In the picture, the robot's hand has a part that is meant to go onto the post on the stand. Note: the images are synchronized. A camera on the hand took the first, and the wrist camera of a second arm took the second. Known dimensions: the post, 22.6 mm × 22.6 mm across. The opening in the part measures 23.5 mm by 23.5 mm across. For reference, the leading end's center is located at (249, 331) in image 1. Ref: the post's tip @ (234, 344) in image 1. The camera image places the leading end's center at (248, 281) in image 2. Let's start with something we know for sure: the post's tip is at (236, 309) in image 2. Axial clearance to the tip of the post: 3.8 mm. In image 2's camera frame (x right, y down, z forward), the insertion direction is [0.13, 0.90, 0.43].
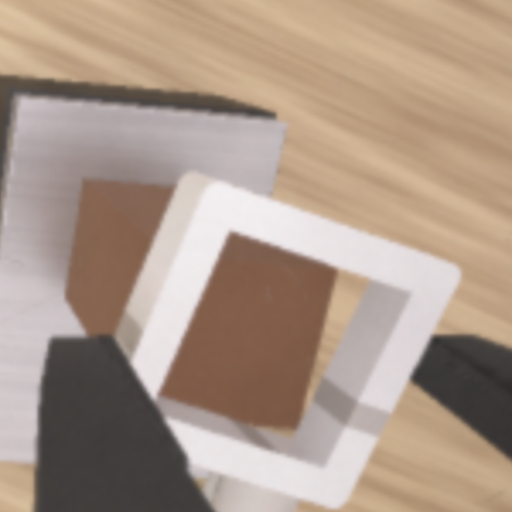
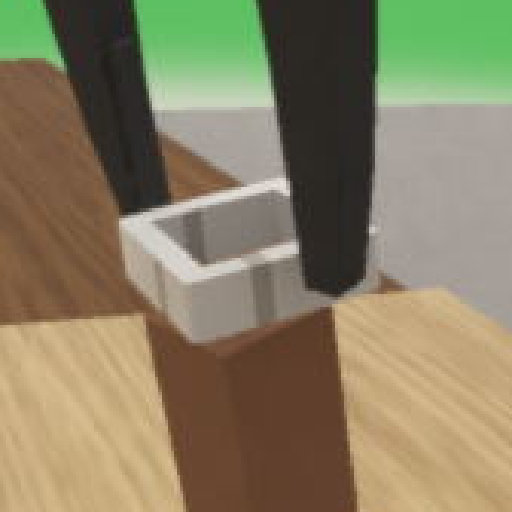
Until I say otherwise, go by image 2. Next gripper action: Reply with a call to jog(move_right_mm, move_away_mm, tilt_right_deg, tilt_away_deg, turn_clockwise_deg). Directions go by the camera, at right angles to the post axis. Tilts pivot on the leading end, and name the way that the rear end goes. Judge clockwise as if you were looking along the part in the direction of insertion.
jog(-2.6, -1.7, -2, -1, -13)

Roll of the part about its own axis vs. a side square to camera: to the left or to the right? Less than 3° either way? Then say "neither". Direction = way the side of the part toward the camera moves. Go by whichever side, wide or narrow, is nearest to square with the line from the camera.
Right

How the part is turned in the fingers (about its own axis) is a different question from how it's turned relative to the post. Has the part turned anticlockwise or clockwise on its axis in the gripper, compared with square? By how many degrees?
Clockwise, 19°
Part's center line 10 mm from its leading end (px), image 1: (278, 353)
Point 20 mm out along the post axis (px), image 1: (289, 399)
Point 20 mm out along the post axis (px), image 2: (218, 197)
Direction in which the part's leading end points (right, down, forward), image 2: [0.09, 0.91, 0.41]
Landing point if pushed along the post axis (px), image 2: (251, 302)
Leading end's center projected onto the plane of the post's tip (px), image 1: (239, 322)

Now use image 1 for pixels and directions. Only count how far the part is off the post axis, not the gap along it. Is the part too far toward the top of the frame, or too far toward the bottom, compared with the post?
Too far toward the top

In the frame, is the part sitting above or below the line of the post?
Above
